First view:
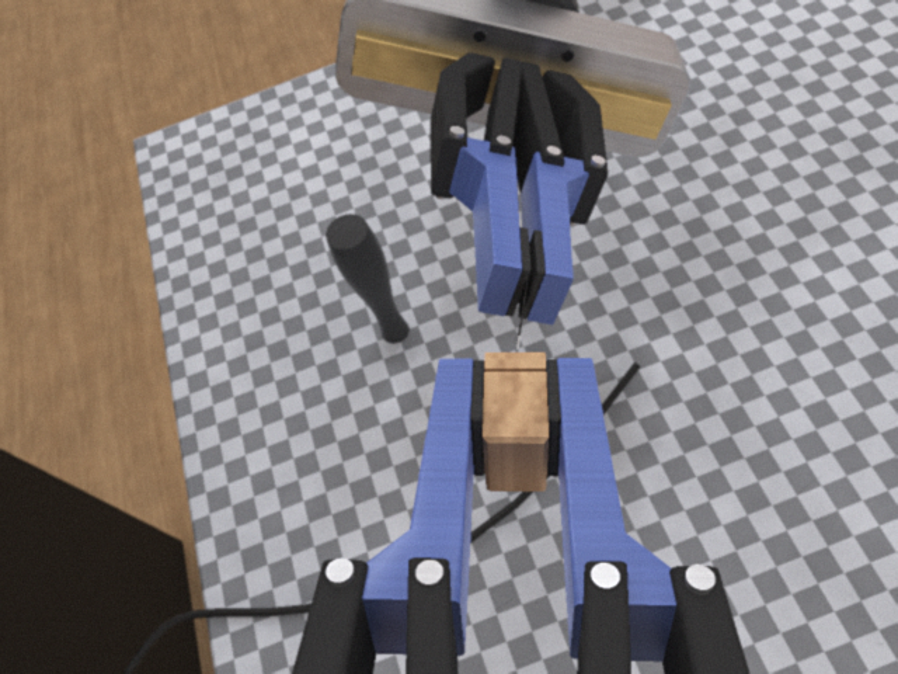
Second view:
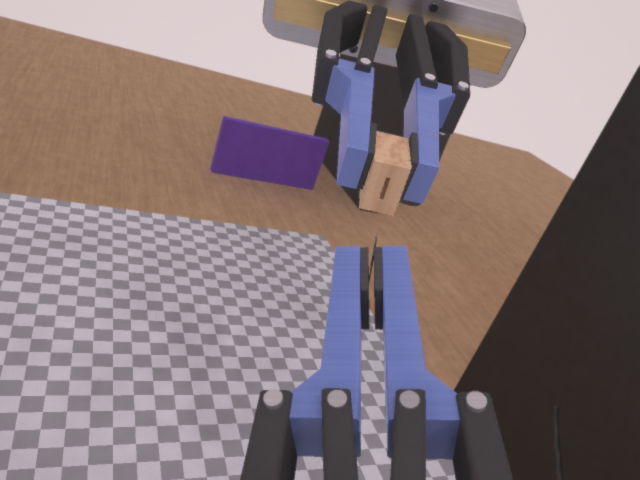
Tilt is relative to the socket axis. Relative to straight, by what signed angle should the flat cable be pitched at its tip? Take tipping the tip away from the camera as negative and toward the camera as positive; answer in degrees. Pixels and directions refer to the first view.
+16°
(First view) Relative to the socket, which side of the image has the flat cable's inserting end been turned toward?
Left
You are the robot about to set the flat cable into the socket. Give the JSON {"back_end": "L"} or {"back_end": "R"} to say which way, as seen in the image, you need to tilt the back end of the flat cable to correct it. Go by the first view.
{"back_end": "L"}
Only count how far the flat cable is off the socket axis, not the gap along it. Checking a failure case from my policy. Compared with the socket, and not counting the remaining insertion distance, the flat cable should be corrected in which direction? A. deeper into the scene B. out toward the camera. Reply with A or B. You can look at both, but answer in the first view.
B
